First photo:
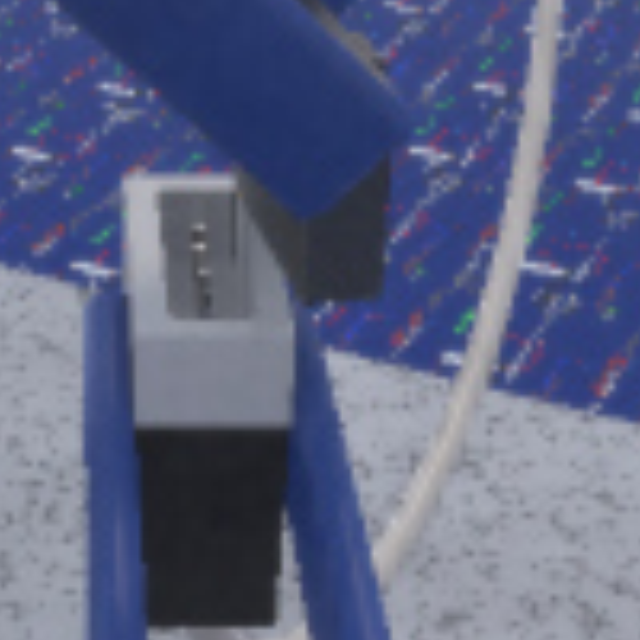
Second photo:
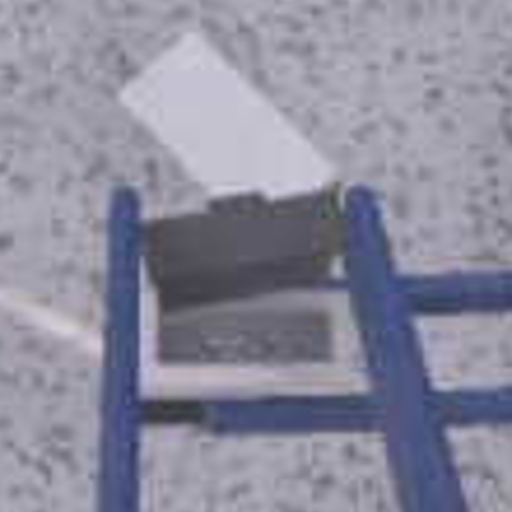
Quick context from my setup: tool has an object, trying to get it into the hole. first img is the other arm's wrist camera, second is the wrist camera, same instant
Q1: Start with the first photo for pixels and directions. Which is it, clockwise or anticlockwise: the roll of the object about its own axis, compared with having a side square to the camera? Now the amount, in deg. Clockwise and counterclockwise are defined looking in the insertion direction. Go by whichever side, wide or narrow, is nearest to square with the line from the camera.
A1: 17° anticlockwise
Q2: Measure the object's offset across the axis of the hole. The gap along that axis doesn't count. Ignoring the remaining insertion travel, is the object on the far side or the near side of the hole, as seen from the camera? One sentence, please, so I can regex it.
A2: It is on the far side.
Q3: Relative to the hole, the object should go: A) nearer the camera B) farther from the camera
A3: A
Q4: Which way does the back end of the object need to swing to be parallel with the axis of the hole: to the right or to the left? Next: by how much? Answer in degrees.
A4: 0°
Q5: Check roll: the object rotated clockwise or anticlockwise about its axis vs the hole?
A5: anticlockwise
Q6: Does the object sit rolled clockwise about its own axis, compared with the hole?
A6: no
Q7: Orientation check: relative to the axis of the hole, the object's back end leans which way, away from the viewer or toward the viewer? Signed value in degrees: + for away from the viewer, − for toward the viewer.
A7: 1
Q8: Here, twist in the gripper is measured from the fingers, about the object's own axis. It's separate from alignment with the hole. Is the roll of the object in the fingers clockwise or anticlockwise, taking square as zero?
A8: anticlockwise
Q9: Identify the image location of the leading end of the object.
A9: (304, 241)
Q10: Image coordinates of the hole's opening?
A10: (204, 250)
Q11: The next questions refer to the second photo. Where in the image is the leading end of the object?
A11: (237, 274)
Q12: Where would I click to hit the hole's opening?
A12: (244, 338)
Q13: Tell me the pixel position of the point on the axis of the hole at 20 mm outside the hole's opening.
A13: (258, 286)
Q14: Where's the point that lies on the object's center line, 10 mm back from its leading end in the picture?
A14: (242, 246)
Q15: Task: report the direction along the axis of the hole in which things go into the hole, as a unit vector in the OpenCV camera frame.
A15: [-0.01, 0.45, 0.89]
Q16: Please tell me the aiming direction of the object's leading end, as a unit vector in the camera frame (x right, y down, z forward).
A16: [0.00, 0.45, 0.89]
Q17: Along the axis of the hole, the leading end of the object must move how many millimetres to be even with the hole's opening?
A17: 0.3 mm
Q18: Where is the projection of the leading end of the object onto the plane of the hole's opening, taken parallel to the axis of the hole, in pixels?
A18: (237, 275)
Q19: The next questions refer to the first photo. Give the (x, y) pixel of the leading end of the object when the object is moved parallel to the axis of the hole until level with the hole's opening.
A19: (304, 245)
